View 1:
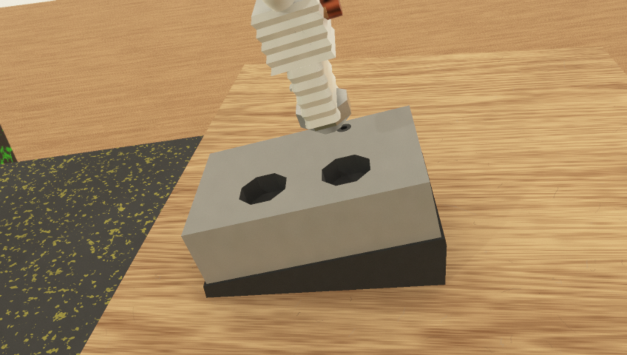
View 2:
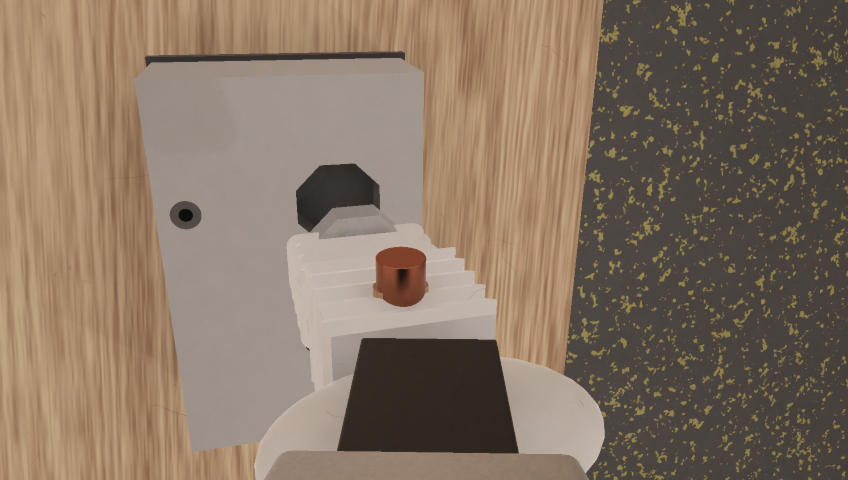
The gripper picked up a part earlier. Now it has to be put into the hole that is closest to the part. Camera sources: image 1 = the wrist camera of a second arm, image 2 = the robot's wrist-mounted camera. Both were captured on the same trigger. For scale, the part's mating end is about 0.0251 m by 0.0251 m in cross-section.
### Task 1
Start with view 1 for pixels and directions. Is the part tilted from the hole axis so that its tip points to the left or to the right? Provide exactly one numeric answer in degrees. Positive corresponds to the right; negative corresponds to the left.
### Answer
2
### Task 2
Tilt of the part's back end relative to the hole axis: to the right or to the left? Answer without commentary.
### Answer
Left
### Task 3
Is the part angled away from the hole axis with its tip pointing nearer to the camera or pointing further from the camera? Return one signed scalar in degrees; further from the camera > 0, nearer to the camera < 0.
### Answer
2
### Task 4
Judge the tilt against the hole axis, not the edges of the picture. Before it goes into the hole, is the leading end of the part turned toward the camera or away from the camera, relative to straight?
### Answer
away
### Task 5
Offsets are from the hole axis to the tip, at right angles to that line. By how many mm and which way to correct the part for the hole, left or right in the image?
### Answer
1.3 mm right
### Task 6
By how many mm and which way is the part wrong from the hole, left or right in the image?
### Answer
1.3 mm left
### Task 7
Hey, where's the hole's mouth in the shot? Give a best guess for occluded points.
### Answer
x=345, y=169
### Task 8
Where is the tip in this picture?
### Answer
x=329, y=127
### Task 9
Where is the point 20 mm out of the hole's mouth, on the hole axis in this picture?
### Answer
x=335, y=136
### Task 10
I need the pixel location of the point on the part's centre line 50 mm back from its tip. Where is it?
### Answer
x=297, y=33
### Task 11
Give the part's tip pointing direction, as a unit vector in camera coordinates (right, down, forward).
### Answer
[0.30, 0.78, 0.55]
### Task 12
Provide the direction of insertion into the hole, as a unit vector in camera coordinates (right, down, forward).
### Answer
[0.28, 0.81, 0.52]
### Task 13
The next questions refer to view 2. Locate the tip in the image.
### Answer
x=349, y=240
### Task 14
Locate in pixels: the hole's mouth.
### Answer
x=339, y=204
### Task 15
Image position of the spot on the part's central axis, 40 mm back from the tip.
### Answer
x=382, y=313
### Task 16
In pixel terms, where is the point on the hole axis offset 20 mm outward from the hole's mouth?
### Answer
x=347, y=227
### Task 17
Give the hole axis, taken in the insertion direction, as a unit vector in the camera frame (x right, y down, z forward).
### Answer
[-0.24, -0.37, 0.90]
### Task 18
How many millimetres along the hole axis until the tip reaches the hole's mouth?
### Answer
25.6 mm
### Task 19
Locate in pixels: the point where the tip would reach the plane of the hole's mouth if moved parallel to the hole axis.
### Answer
x=338, y=208
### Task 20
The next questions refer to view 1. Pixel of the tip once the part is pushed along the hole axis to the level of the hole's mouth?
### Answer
x=343, y=169
